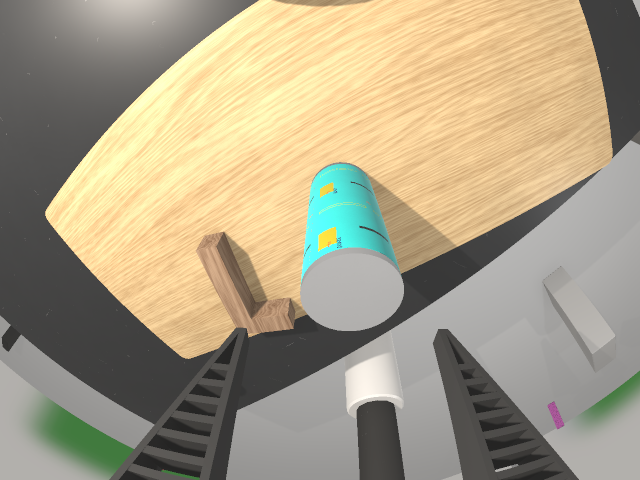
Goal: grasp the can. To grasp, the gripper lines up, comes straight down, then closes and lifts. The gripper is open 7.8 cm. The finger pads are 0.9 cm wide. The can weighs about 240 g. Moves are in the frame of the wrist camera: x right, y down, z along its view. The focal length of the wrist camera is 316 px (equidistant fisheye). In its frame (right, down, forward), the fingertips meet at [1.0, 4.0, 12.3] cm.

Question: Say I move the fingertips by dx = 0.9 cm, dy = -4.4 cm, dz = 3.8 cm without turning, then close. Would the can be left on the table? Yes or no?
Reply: Yes

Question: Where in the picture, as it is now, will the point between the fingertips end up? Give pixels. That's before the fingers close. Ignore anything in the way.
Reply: [356, 232]

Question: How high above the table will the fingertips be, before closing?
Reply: 11.3 cm

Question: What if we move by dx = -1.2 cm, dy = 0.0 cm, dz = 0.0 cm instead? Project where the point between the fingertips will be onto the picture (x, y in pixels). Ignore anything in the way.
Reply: [314, 338]

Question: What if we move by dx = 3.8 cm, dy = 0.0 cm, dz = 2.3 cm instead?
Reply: [417, 321]

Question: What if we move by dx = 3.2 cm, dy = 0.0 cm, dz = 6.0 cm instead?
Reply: [389, 306]
